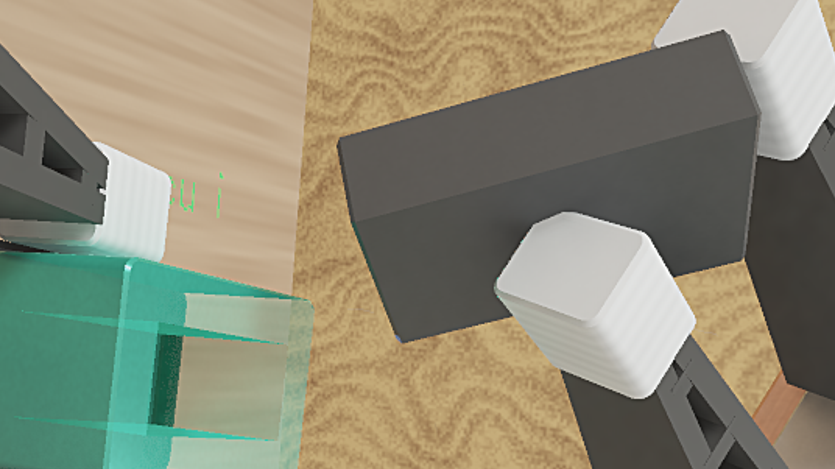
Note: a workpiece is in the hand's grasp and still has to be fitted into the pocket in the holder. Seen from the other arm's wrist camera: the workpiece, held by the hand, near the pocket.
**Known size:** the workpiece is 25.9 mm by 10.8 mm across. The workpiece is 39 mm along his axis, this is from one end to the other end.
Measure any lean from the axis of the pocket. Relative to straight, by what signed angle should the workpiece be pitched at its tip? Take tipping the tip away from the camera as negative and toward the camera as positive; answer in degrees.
-20°

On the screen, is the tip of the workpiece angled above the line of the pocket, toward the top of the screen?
No

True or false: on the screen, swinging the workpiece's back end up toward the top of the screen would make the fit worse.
True

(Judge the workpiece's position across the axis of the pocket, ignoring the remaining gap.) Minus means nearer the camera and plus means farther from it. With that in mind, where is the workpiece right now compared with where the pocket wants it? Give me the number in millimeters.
+8.2 mm

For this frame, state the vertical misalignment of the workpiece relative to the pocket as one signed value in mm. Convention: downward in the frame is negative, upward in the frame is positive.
+16.3 mm
